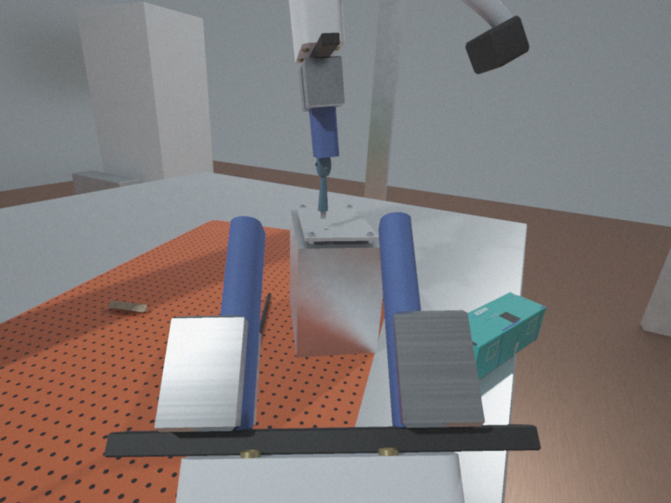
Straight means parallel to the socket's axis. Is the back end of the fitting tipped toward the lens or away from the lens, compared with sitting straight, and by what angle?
Away from the lens, 5°
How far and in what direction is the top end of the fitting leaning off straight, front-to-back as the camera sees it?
5° away from the camera
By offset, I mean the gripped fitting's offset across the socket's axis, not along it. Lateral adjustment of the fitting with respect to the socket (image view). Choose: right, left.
Right
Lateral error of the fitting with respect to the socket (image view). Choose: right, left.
Left
